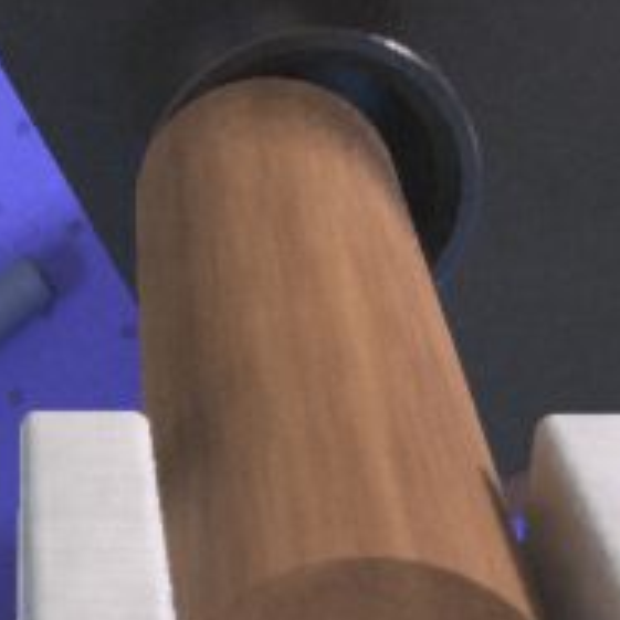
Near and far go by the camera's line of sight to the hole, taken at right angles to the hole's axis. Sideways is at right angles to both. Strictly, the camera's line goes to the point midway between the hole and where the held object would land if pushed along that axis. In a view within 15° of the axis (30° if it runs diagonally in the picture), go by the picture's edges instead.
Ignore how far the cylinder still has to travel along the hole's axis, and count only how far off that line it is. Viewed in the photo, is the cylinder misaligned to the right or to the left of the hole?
Left
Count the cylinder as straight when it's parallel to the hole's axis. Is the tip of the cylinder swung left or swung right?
It's swung right.
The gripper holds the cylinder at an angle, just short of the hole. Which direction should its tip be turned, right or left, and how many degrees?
Left, 2 degrees
